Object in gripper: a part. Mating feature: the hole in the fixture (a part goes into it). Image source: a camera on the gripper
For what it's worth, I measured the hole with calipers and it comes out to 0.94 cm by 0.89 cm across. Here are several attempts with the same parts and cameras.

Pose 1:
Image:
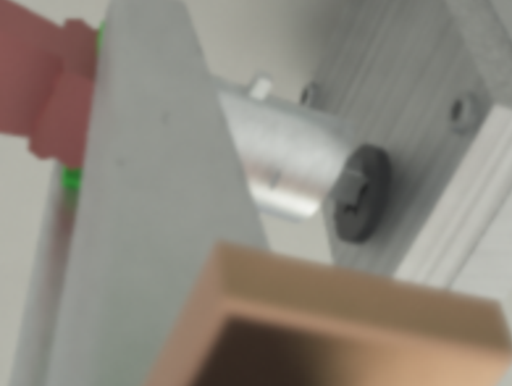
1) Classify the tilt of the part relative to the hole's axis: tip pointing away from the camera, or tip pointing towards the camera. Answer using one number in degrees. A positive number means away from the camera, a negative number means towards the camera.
4.7

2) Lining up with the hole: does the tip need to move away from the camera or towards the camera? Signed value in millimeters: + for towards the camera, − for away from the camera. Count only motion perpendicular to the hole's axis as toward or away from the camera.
0

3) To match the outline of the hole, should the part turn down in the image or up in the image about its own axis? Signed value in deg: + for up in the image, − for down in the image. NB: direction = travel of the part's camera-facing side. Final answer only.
0.0

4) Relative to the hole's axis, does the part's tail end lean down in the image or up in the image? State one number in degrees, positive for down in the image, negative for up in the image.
-3.5

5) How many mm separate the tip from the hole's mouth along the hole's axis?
1 mm

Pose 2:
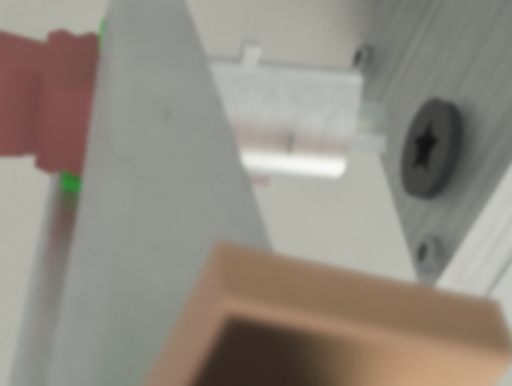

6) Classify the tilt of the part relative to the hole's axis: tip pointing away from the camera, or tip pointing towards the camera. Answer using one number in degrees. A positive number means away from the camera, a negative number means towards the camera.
-6.0

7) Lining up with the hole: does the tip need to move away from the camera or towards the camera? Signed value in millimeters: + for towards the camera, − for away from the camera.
-2

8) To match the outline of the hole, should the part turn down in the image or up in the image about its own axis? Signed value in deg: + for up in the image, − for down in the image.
0.0

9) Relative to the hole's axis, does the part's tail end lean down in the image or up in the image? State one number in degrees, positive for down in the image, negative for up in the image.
9.1

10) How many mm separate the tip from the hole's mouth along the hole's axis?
9 mm

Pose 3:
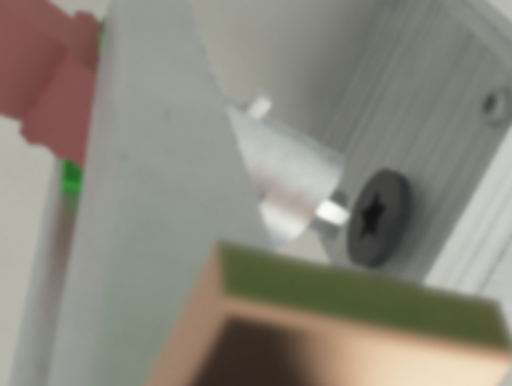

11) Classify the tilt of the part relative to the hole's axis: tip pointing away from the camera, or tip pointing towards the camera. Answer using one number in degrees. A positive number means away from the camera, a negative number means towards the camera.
2.6

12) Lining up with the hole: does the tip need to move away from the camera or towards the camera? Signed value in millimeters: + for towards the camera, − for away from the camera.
2

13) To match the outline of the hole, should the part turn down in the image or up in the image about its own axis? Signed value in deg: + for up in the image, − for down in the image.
12.2

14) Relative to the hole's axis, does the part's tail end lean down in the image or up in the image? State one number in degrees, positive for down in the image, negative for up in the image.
-7.4

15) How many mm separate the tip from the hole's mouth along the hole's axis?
5 mm

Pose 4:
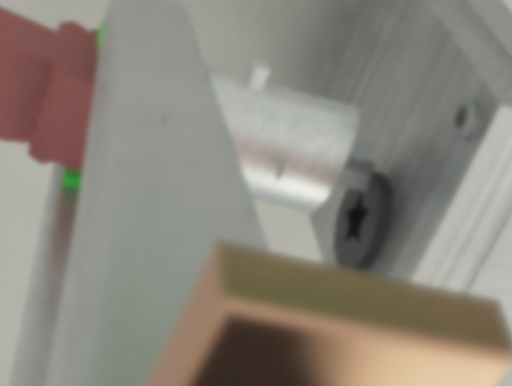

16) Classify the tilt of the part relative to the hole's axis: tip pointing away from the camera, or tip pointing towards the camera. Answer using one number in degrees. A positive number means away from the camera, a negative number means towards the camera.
0.0

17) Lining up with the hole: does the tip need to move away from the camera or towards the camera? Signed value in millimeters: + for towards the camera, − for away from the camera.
0

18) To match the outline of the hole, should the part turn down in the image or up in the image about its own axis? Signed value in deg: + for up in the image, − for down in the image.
6.8

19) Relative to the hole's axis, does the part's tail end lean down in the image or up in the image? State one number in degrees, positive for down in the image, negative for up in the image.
0.0

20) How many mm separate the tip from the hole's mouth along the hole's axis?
0 mm

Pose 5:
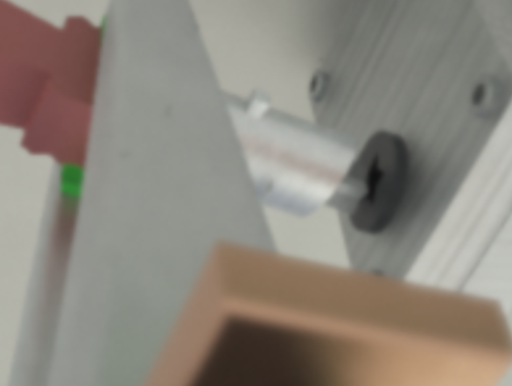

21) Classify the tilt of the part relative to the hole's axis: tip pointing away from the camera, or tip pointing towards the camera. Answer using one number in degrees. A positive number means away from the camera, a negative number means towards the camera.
0.2

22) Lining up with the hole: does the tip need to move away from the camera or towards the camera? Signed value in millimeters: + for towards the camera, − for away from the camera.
2

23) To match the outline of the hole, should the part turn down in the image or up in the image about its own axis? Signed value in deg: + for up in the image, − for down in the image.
18.8

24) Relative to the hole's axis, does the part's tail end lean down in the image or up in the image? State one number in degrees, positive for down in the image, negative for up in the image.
-4.7

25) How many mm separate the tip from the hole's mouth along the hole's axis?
1 mm

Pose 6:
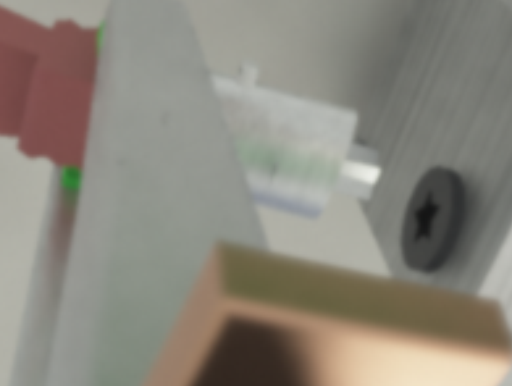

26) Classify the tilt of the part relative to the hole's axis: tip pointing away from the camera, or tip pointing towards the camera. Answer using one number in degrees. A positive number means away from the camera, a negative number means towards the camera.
-8.4

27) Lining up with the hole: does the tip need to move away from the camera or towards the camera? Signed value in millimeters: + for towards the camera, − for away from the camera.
3

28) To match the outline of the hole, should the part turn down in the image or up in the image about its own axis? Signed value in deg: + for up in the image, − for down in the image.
10.9

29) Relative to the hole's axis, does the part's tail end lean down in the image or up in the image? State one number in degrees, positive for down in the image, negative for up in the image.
-0.6

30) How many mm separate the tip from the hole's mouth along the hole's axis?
9 mm

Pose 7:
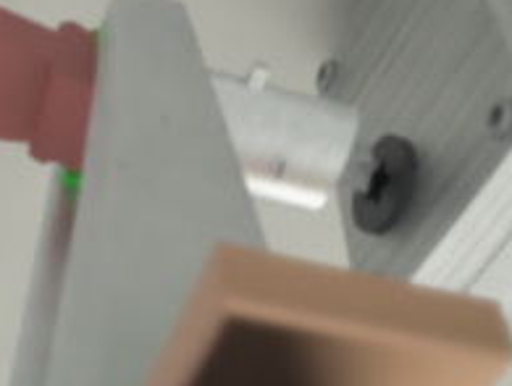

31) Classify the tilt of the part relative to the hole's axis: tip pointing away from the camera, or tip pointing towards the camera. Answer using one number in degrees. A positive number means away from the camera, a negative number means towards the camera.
-2.3

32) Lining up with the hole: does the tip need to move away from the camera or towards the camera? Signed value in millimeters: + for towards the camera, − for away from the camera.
0

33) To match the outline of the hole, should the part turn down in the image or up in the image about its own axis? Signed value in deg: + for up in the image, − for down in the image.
-3.8

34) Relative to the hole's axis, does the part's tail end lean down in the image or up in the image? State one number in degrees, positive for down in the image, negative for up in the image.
3.3

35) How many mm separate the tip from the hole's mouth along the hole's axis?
3 mm
